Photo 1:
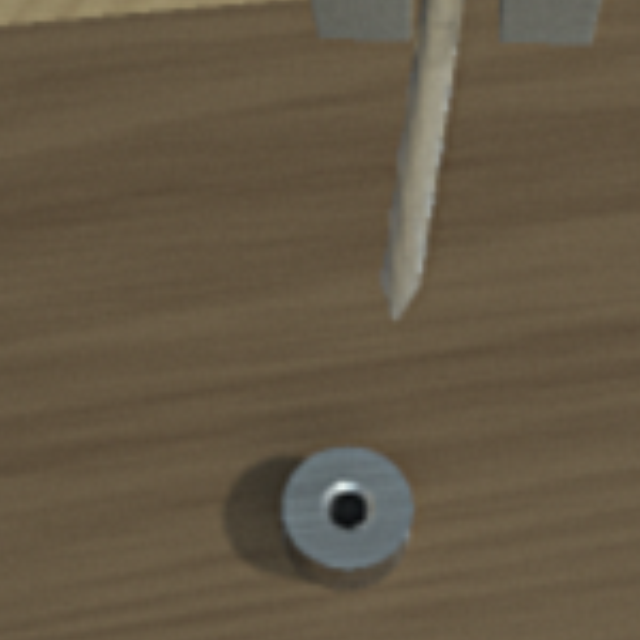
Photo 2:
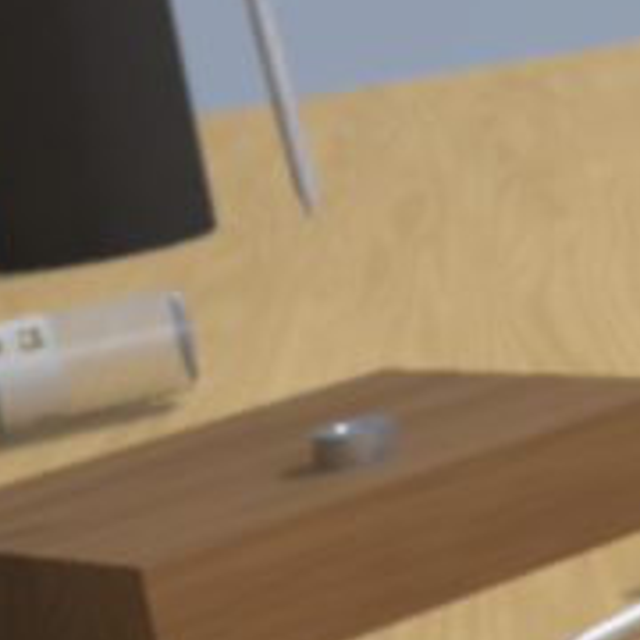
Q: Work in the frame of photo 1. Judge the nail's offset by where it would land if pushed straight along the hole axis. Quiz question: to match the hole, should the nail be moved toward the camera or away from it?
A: Toward it

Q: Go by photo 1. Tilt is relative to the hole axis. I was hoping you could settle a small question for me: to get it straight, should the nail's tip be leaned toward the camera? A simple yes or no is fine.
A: No

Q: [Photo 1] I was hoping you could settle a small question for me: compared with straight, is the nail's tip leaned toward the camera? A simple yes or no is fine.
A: Yes

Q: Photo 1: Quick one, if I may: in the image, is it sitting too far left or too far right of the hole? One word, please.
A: right
